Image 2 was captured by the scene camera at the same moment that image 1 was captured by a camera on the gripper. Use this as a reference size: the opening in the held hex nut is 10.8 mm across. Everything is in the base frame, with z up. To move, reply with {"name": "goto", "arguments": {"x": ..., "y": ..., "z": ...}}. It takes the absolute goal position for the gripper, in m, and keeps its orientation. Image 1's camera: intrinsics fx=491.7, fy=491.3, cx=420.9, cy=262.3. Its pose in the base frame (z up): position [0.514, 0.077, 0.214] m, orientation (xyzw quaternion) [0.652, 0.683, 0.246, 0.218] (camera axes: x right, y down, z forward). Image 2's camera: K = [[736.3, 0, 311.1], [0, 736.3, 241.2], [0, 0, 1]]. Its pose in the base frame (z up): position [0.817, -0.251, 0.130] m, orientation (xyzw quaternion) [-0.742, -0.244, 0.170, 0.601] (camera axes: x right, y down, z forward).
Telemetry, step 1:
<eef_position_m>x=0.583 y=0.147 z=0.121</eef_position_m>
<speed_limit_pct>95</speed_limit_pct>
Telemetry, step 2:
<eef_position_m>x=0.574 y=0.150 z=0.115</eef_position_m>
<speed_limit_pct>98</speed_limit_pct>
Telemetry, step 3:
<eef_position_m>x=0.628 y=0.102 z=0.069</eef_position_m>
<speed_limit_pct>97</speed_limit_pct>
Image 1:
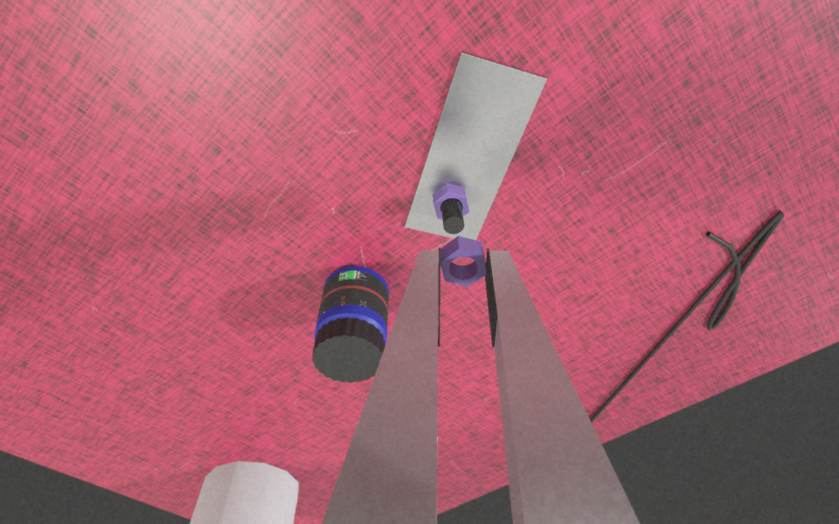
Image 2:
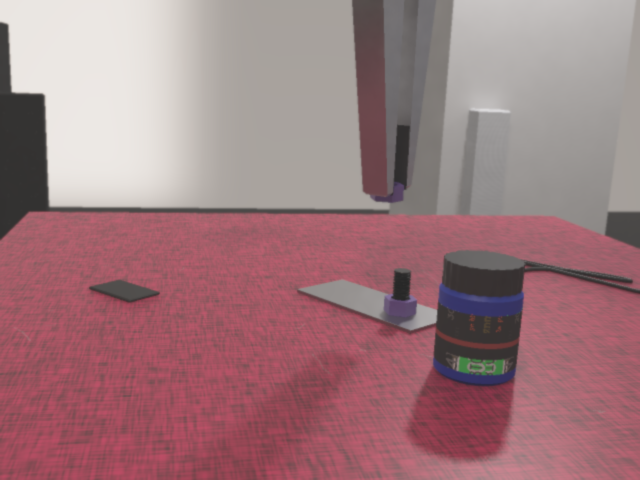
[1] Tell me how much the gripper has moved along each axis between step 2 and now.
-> x=0.054 y=-0.048 z=-0.046
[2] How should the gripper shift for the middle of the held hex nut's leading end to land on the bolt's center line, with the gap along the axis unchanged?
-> {"name": "goto", "arguments": {"x": 0.641, "y": 0.103, "z": 0.069}}
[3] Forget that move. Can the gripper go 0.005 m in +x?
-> {"name": "goto", "arguments": {"x": 0.633, "y": 0.102, "z": 0.069}}
